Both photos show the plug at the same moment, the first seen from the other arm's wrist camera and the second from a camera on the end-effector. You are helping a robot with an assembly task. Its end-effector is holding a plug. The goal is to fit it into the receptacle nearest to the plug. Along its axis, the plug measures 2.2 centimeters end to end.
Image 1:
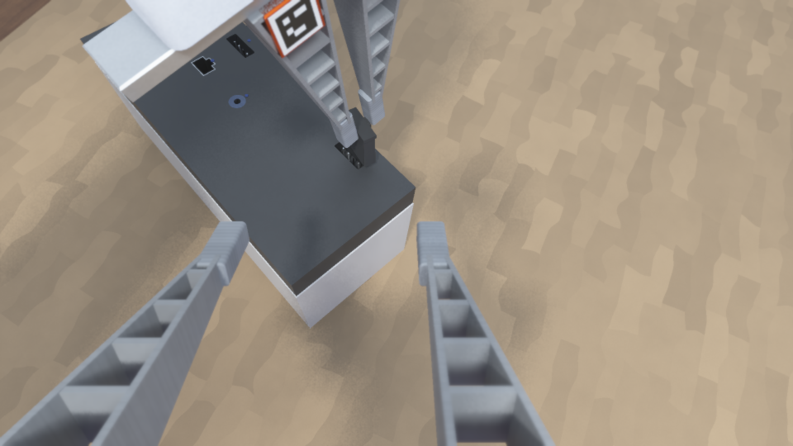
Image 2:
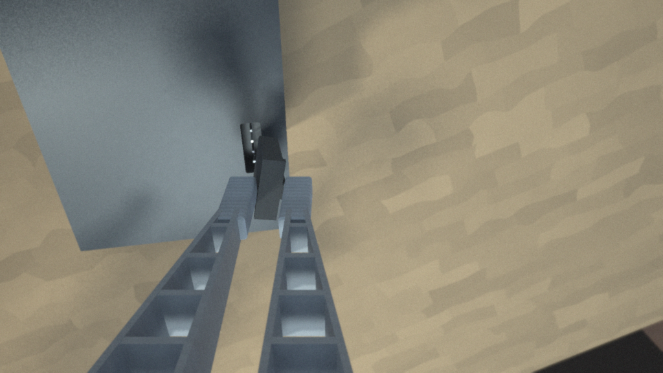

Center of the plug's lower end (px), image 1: (361, 152)
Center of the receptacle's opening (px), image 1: (350, 154)
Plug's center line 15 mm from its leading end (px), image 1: (360, 133)
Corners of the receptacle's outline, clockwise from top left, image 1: (333, 145), (343, 138), (368, 162), (358, 169)
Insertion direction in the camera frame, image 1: [-0.07, 0.43, 0.90]
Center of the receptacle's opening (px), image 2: (252, 148)
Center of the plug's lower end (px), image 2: (264, 161)
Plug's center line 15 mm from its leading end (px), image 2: (268, 180)
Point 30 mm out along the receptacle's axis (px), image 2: (255, 195)
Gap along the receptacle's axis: 3.0 mm
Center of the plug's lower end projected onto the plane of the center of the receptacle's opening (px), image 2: (264, 157)
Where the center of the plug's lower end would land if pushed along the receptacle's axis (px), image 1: (361, 155)

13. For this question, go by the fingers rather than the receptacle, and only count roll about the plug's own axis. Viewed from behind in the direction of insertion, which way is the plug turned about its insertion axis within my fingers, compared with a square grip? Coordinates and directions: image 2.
Clockwise

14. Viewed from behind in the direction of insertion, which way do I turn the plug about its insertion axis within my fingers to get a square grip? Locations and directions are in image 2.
Anticlockwise

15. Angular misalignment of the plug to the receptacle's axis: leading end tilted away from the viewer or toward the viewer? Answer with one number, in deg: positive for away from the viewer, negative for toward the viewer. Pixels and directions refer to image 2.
5

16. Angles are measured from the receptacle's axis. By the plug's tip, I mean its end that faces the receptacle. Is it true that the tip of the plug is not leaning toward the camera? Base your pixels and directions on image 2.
Yes

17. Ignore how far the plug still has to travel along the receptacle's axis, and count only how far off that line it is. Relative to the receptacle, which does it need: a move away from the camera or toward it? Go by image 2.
toward

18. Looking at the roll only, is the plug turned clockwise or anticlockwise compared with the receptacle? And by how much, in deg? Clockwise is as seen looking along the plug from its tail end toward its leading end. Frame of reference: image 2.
13° clockwise

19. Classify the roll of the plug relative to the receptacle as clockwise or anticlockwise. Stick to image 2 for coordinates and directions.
Clockwise

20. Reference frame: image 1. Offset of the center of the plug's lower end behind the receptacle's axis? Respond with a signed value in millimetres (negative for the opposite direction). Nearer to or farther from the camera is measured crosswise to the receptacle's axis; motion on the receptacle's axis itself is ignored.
-0.9
